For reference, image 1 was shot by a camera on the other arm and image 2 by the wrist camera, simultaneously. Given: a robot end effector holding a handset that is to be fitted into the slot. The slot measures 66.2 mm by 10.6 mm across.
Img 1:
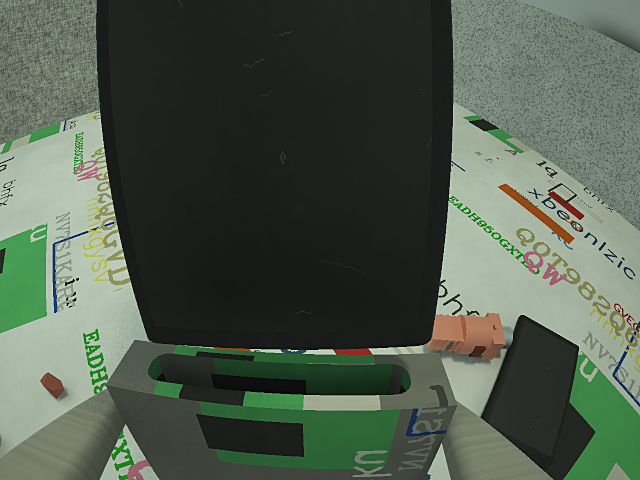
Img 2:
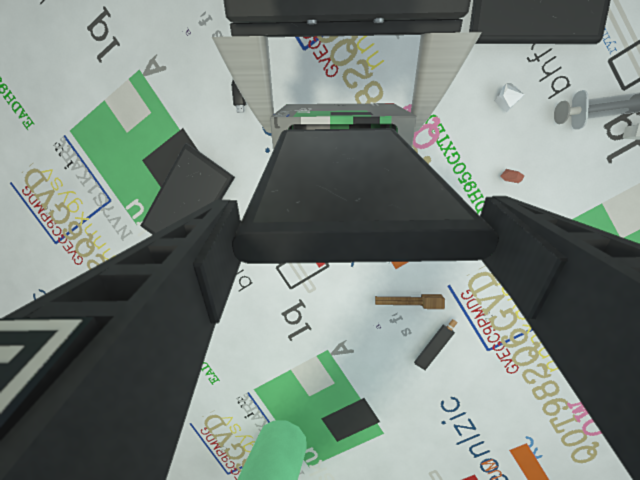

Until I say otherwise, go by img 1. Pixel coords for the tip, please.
x=283, y=337

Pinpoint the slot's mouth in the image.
x=274, y=377

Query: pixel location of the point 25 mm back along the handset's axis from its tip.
x=273, y=229

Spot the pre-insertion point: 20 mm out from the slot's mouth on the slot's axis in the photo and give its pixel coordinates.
x=268, y=310

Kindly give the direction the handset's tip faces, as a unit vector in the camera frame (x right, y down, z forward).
[0.03, 0.93, 0.36]

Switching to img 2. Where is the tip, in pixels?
x=338, y=137

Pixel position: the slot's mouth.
x=342, y=133

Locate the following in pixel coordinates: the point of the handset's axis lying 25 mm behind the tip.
x=341, y=149

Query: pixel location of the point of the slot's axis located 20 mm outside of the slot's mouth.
x=343, y=140

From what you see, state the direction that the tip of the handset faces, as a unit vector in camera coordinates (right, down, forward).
[-0.01, -0.53, 0.85]

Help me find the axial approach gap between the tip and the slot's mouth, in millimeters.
13.0

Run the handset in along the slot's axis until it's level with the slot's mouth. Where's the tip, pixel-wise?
x=337, y=133

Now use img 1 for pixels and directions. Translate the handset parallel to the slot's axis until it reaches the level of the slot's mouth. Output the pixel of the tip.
x=286, y=377

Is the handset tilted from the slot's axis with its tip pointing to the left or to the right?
right

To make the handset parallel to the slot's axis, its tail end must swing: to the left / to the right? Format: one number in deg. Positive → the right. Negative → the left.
2

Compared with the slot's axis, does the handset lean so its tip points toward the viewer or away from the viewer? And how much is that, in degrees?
3° toward

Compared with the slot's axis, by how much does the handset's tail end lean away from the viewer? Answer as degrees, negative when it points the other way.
3

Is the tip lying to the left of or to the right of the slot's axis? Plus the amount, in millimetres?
2.8 mm right

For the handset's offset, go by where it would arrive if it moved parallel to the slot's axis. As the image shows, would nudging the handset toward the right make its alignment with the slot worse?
Yes

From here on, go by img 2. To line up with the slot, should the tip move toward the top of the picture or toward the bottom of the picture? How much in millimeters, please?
0.0 mm
